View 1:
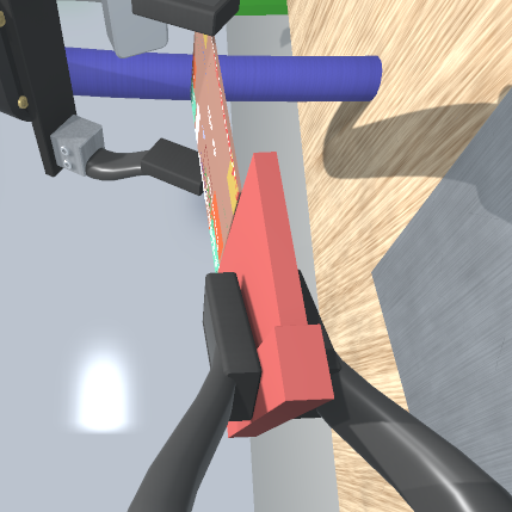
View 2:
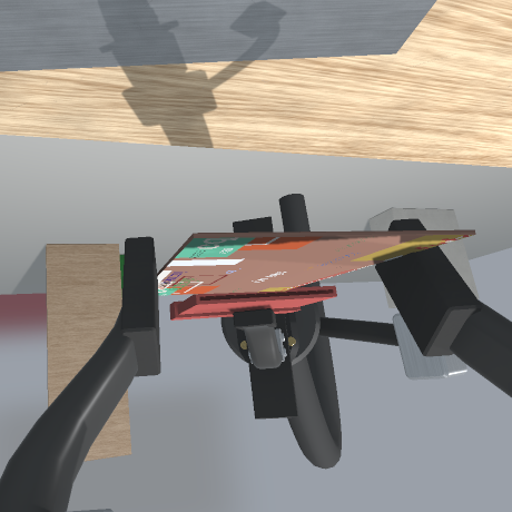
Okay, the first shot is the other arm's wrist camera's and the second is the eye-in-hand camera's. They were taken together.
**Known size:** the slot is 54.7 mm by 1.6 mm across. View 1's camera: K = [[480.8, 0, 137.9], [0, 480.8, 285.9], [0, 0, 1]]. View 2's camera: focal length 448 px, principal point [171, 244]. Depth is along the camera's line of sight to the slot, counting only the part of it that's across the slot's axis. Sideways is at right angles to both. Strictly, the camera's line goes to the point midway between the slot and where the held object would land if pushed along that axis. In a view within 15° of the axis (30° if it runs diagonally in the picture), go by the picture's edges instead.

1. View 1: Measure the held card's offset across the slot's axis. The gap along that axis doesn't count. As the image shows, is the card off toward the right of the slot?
No
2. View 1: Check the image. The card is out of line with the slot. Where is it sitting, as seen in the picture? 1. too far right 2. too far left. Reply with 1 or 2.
2
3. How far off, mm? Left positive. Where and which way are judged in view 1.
4.0 mm
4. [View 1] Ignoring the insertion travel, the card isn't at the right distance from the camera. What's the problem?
It's too far from the camera.
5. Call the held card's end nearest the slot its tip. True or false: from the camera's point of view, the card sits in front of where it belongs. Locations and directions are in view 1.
False
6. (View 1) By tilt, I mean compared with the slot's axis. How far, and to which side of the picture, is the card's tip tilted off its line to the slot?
2° to the right
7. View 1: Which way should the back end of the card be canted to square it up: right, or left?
It should be canted right.
